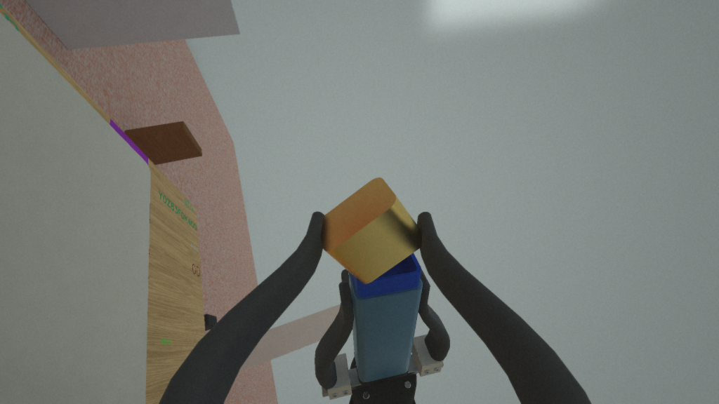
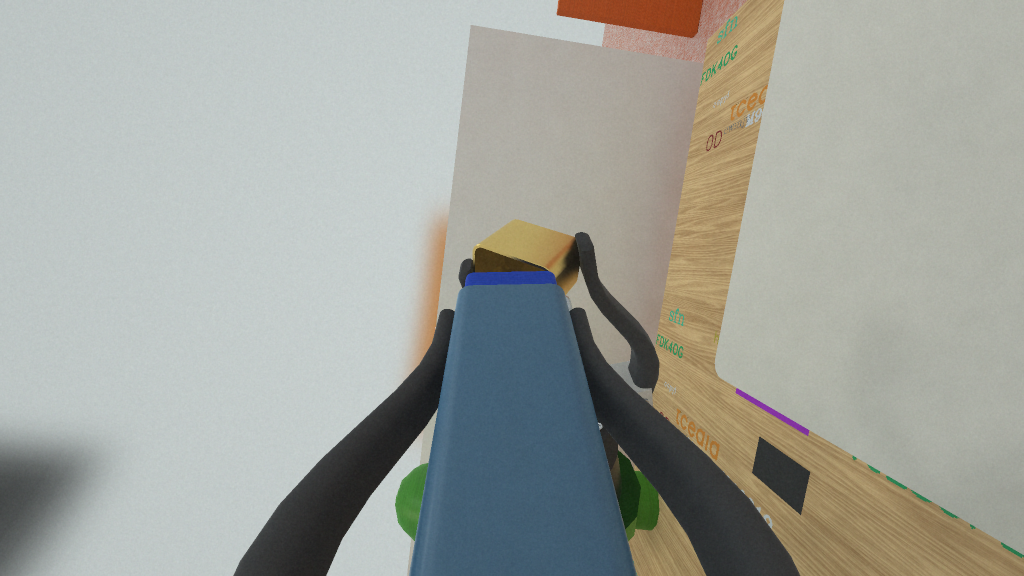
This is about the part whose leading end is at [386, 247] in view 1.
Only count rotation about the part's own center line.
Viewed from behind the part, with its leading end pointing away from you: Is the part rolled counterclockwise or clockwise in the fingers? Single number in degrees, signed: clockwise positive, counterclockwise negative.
-20
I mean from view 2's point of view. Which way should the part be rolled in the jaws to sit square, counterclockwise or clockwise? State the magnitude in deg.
20 degrees counterclockwise
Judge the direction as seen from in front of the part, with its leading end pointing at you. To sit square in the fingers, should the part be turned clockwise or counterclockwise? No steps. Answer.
Counterclockwise
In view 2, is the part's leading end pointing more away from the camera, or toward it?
Toward
